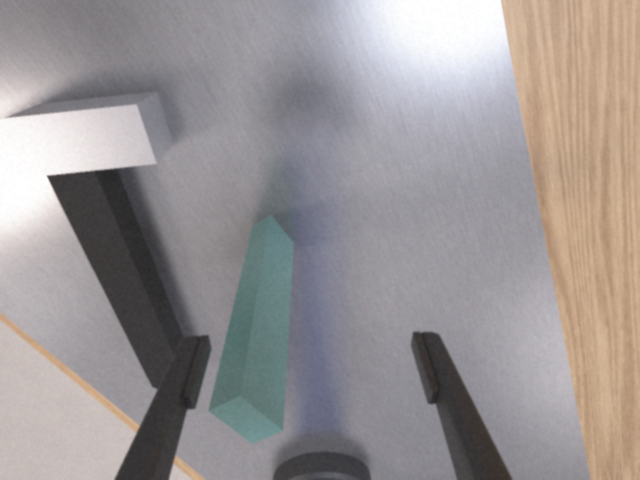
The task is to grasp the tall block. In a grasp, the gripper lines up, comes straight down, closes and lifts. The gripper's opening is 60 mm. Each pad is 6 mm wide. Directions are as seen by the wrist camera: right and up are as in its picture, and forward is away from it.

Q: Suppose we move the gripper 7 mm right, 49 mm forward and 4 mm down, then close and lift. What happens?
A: A finger hits the tall block on the way in.

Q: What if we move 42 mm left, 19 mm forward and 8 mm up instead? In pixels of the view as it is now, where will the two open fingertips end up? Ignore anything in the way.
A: (104, 304) and (277, 302)

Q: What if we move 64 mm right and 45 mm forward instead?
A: (396, 312) and (539, 310)

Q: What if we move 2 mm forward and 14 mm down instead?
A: (211, 386) and (408, 382)

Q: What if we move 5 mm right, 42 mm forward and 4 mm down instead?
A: (251, 324) and (398, 322)

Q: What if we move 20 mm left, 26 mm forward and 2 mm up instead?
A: (175, 316) and (340, 314)

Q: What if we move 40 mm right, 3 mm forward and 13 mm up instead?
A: (345, 294) and (539, 291)

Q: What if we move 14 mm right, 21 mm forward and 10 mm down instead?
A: (267, 355) and (437, 352)

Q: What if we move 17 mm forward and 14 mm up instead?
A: (224, 286) and (399, 283)
